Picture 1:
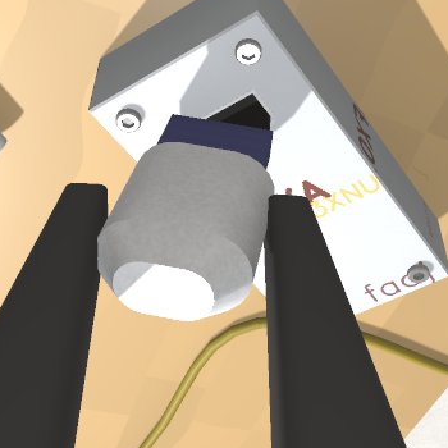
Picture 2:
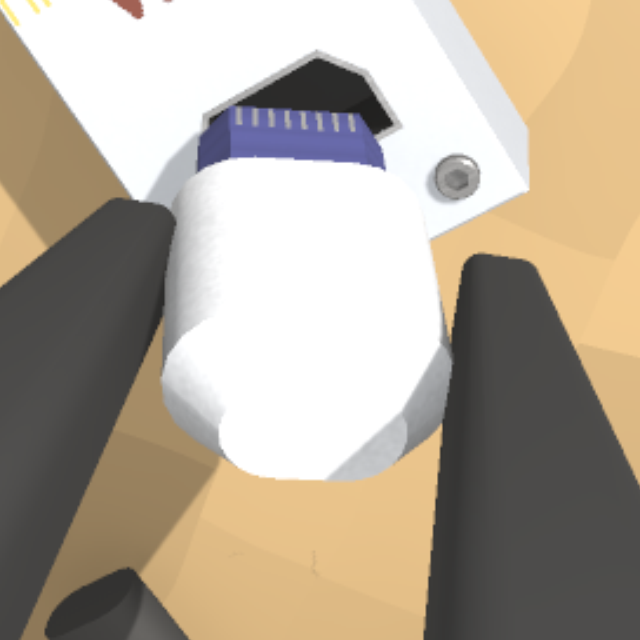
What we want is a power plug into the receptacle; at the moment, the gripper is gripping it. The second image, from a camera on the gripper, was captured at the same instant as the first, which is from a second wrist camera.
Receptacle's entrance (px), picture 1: (224, 135)
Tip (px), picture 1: (220, 144)
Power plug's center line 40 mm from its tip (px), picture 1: (170, 272)
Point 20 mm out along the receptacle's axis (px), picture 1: (222, 205)
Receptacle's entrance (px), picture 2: (288, 128)
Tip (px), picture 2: (289, 149)
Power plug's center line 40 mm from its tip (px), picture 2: (310, 397)
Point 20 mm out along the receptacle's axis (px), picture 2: (262, 205)
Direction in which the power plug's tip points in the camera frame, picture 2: [-0.02, -0.54, 0.84]
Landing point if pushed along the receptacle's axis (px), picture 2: (294, 136)
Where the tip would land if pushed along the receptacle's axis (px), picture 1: (221, 132)

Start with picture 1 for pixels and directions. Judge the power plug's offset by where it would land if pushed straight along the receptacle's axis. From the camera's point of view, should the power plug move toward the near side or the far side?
Toward the far side.

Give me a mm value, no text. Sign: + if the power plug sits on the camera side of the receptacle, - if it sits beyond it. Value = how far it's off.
1

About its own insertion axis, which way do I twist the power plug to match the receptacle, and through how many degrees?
Counterclockwise, through 38 degrees.

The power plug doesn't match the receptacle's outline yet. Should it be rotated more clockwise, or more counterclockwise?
It should be rotated more counterclockwise.

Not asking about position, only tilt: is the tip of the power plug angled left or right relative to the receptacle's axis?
Right

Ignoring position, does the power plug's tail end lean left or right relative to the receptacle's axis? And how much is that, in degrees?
Left, 10°

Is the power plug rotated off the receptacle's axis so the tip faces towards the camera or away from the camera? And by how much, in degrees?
Away, 8°

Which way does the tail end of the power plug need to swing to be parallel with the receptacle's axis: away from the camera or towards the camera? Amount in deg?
Away, 8°
